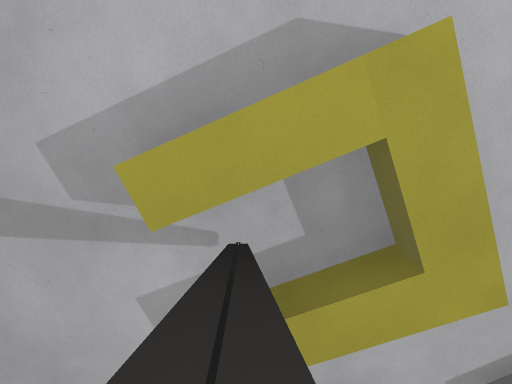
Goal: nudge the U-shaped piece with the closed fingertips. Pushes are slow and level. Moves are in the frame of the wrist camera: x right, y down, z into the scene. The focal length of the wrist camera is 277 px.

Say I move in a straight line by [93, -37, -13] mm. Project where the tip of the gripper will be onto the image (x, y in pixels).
[478, 161]

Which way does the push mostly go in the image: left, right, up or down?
right

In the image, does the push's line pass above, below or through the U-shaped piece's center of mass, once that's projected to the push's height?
Through it

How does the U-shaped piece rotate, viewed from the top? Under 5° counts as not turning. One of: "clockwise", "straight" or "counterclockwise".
straight
